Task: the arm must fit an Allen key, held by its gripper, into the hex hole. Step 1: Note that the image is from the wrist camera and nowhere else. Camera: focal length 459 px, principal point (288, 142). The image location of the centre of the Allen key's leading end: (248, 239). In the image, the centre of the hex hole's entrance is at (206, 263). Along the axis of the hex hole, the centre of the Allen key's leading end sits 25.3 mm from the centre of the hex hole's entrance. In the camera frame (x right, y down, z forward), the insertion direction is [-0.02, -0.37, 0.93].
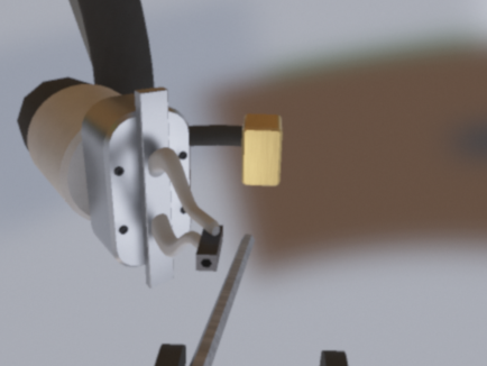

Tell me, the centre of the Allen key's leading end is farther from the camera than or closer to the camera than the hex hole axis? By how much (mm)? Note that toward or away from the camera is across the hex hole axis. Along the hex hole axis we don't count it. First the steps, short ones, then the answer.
Tip at (248, 239), hex hole at (206, 263)
Gap along the axis ≈ 25.3 mm
Pushed straight in, it lands at (252, 203)
Its miss has a component of 66.2 px closer to the camera
Scale that way ≈ 2.1 px/mm
Offset = 66.2 / 2.1 = 31.5 mm
Answer: 31.5 mm closer
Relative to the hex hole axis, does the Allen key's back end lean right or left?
Left
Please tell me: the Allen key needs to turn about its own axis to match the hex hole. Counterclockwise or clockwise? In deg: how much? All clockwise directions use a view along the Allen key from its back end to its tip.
Unclear from this view: somewhere between 3° clockwise and 26° counterclockwise. I'd look again from closer, or from another side.
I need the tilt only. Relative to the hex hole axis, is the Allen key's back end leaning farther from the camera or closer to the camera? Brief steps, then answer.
If it were straight, the Allen key would be seen about 34° from end-on
It's seen about 25° from end-on
Its back end leans 34 - 25 = 9° closer to the camera, so its tip points farther from the camera
Answer: Closer
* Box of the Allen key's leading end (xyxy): [242, 233, 254, 244]
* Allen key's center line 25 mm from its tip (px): (235, 274)
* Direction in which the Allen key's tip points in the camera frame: [0.07, -0.21, 0.98]
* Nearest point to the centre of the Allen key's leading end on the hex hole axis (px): (196, 305)
